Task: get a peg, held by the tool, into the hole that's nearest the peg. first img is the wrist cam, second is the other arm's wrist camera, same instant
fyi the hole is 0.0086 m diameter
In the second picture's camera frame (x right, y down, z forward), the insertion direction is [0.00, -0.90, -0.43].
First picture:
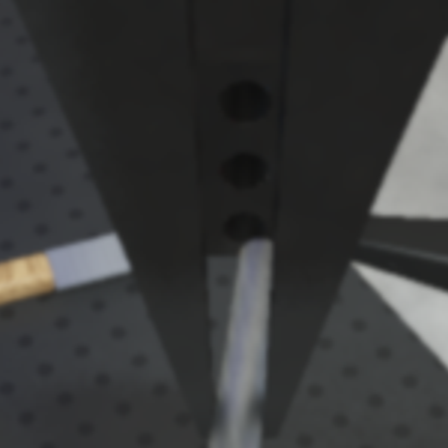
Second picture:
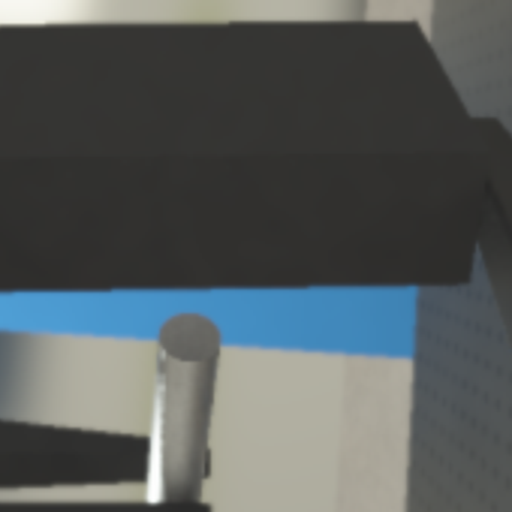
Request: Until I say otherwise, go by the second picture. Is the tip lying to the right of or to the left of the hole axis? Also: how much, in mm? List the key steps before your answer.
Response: Tip at [190, 336], hole at [208, 182]
Gap along the axis ≈ 20.2 mm
Pushed straight in, it lands at [188, 197]
Its miss has a component of 19.2 px to the left
Scale that way ≈ 8.74 px/mm
Offset = 19.2 / 8.74 = 2.2 mm
Answer: 2.2 mm left

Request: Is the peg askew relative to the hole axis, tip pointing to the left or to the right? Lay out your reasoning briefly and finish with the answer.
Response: Tip at [190, 336]
30 mm back along its center line: [175, 482]
If it were straight, that would be at [191, 508]
The difference has a component of 16.7 px to the left
At about 7.28 px/mm, that's 16.7 / 7.28 = 2.3 mm
Its rear end leans asin(2.3 / 30) = 4° that way, so its tip points to the right
Answer: Right

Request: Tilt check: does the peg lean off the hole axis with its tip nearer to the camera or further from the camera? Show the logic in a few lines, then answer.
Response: Tip at [190, 336]
30 mm back along its center line: [175, 482]
If it were straight, that would be at [191, 508]
The difference has a component of 23.7 px further from the camera
At about 6.14 px/mm, that's 23.7 / 6.14 = 3.9 mm
Its rear end leans asin(3.9 / 30) = 7° that way, so its tip points nearer to the camera
Answer: Nearer

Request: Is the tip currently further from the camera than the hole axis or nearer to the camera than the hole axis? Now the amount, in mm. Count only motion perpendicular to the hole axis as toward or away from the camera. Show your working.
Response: The second picture: tip at [190, 336], hole at [208, 182]
The first picture: tip at [263, 256], hole at [244, 171]
Let g be the gap along the axis, d the offset away from the second picture's camera, and s the offset to the right in the second picture
s ≈ -2.2 mm
In the second picture it looks 18.7 mm out along the axis: 0.84 g - 0.54 d - 0.01 s = 18.7
In the first picture it looks 3.1 mm across the axis (right is positive): -1.0 d + 0.01 s = 3.1
Solving: g = 20.2 mm, d = -3.1 mm
Answer: 3.1 mm nearer
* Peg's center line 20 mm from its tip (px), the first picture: [248, 351]
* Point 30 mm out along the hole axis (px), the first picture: [244, 312]
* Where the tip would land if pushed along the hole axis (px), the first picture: [262, 162]
